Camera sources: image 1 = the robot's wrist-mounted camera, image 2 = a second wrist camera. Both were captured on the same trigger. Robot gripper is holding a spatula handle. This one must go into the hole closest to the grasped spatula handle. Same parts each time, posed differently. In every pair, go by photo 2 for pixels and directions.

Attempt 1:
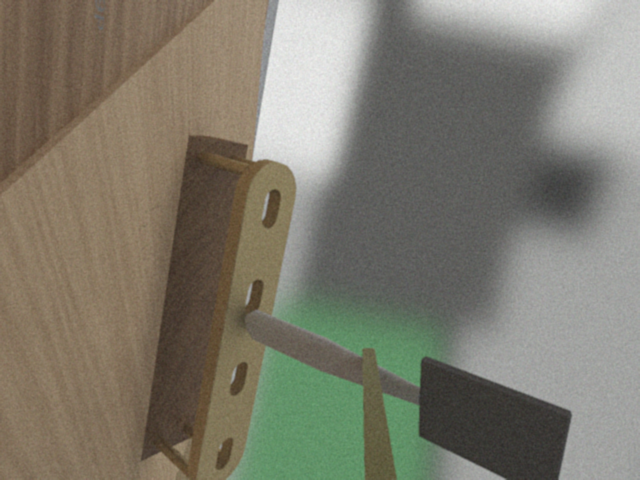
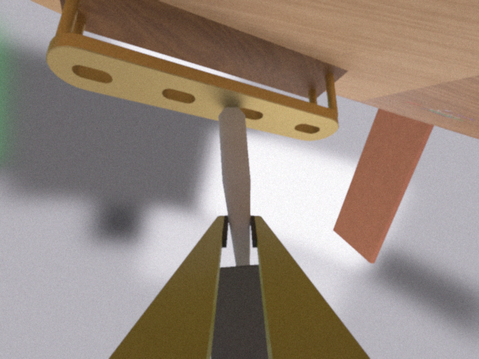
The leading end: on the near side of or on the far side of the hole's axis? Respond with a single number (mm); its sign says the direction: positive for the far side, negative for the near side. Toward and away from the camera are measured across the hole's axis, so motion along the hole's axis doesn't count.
-5.0

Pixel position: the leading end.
(231, 109)

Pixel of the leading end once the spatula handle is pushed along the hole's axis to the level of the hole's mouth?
(231, 108)

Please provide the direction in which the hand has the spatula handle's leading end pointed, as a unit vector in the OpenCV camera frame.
[-0.07, -0.95, 0.29]

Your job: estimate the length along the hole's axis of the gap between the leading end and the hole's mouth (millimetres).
0.5 mm

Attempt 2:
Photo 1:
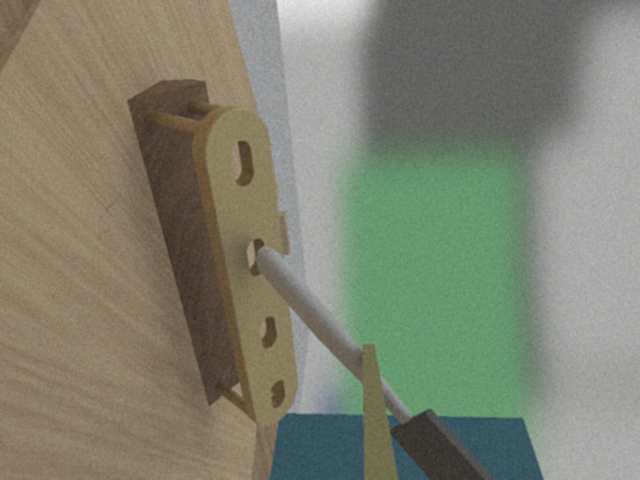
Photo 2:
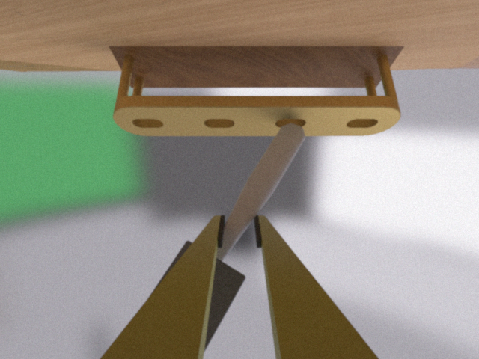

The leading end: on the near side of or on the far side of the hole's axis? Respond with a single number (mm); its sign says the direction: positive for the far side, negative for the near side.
0.6

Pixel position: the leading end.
(296, 127)

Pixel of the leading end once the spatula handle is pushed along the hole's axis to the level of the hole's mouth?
(296, 123)

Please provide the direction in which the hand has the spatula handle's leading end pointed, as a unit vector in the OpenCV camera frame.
[0.52, -0.79, 0.32]

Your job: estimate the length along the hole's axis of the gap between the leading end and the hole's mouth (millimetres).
2.2 mm

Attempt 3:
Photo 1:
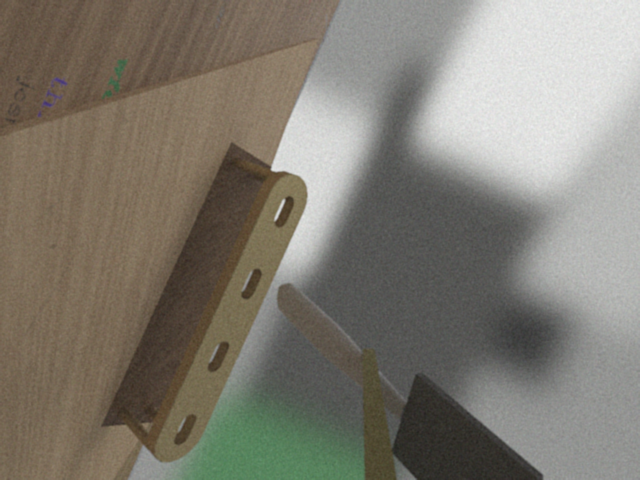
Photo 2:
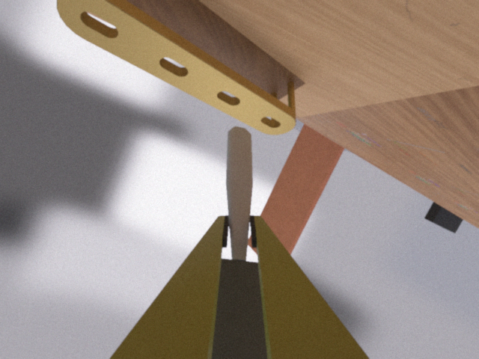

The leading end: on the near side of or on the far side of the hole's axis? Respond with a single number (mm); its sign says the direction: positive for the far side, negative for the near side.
-1.7

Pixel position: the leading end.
(239, 129)

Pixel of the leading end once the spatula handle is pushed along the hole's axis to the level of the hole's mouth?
(240, 97)

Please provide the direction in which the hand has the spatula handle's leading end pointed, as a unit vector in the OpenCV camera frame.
[0.00, -0.81, 0.59]

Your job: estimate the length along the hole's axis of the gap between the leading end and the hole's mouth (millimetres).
22.2 mm
